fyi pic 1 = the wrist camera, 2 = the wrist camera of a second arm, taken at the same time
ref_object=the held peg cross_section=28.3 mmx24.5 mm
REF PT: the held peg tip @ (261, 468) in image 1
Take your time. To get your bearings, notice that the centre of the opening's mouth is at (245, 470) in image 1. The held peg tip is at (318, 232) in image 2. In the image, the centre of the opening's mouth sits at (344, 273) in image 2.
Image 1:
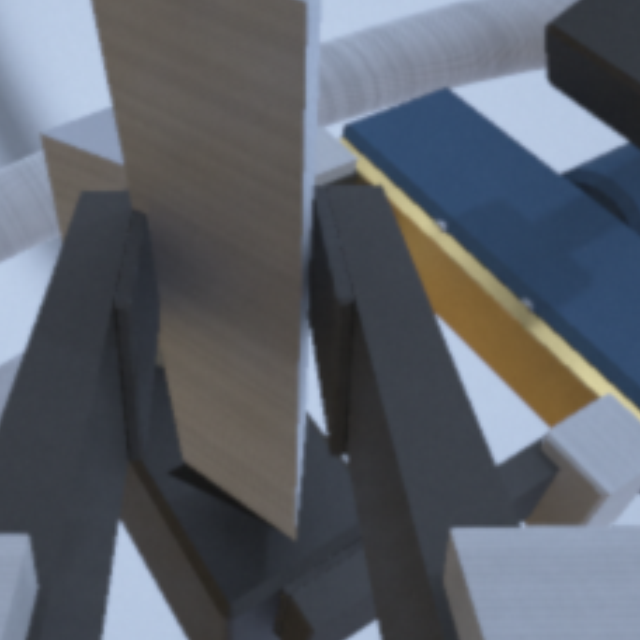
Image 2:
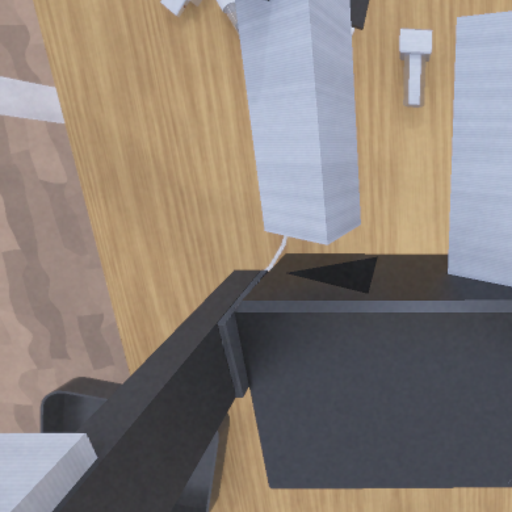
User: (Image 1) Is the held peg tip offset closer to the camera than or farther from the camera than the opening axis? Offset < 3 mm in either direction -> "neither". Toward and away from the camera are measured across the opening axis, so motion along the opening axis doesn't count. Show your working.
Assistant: Image 1: leading end at (261, 468), opening at (245, 470)
Image 2: leading end at (318, 232), opening at (344, 273)
Let g be the gap along the axis, d the offset away from image 1's camera, and s the offset to the right in image 1
s ≈ 3.5 mm
In image 1 it looks 0.6 mm out along the axis: 0.46 g + 0.89 d - 0.02 s = 0.6
In image 2 it looks 11.9 mm out along the axis: 0.94 g - 0.26 d - 0.24 s = 11.9
Solving: g = 12.0 mm, d = -5.5 mm
Answer: closer
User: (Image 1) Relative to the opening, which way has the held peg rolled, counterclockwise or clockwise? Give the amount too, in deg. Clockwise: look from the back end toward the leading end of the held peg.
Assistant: clockwise, 10°
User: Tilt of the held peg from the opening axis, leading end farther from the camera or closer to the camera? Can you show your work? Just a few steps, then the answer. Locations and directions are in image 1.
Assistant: Leading end at (261, 468)
50 mm back along its center line: (254, 332)
If it were straight, that would be at (271, 321)
The difference has a component of 11.0 px closer to the camera
At about 4.97 px/mm, that's 11.0 / 4.97 = 2.2 mm
Its back end leans asin(2.2 / 50) = 3° that way, so its leading end points farther from the camera
Answer: farther
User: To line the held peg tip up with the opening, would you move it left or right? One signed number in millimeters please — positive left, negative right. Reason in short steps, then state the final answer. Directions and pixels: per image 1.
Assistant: Leading end at (261, 468), opening at (245, 470)
Gap along the axis ≈ 12.1 mm
Pushed straight in, it lands at (259, 495)
Its miss has a component of 15.9 px right
Scale that way ≈ 4.58 px/mm
Offset = 15.9 / 4.58 = 3.5 mm
Answer: 3.5
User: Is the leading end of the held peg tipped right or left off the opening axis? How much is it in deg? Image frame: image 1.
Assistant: right, 3°
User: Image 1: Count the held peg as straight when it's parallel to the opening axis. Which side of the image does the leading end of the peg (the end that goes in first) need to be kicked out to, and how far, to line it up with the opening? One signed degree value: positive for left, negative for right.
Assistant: 3°
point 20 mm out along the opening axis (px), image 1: (246, 424)
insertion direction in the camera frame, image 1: [0.00, 0.68, 0.73]
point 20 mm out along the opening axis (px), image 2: (339, 205)
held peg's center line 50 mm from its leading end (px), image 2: (301, 28)
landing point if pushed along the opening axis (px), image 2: (322, 272)
